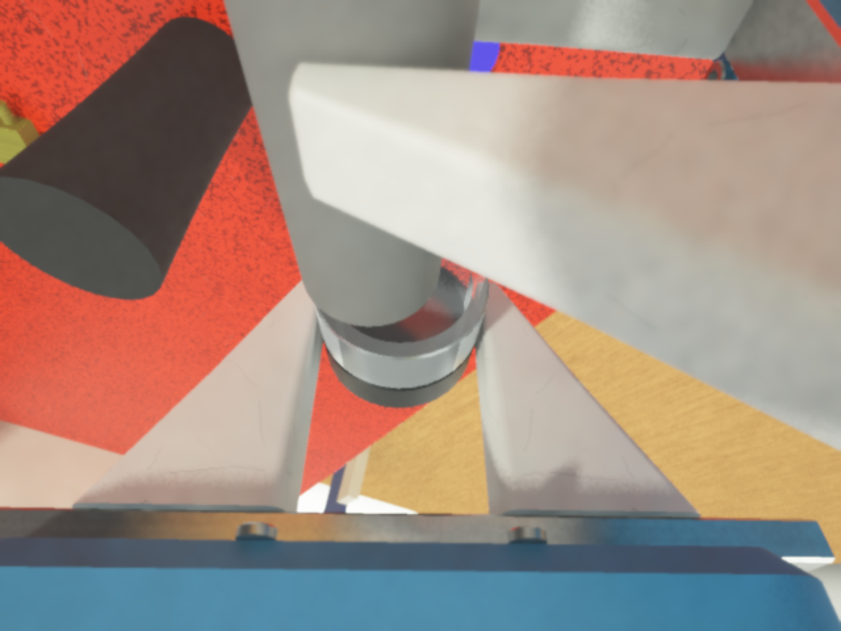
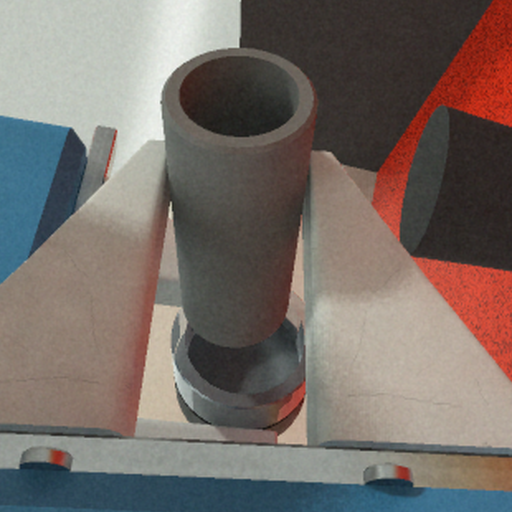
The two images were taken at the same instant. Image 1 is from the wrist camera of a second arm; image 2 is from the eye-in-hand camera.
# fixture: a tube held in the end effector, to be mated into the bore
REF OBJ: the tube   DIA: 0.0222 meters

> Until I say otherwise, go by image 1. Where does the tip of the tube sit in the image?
[371, 265]

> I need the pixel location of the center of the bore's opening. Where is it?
[401, 278]

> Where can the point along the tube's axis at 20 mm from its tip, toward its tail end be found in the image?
[365, 174]

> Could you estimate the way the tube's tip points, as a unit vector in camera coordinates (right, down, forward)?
[-0.05, 0.49, 0.87]

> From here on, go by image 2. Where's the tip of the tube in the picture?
[235, 298]

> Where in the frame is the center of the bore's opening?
[245, 335]

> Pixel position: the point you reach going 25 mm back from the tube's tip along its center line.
[237, 226]

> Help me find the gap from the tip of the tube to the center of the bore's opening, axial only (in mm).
7.0 mm

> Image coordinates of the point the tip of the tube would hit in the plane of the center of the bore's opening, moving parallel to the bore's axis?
[234, 314]

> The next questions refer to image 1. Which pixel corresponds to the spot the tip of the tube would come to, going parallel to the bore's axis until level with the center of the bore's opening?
[372, 289]

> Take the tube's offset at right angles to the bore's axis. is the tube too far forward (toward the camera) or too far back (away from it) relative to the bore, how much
too far forward, 2.2 mm

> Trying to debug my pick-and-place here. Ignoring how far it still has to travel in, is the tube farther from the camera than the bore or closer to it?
Closer

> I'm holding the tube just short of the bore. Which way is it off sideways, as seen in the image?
Left.

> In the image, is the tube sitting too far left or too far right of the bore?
Left

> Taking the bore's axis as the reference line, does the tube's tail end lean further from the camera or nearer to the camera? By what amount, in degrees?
Nearer, 1.1 degrees

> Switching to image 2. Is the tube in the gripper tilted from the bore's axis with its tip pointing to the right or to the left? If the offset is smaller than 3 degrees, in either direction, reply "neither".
neither
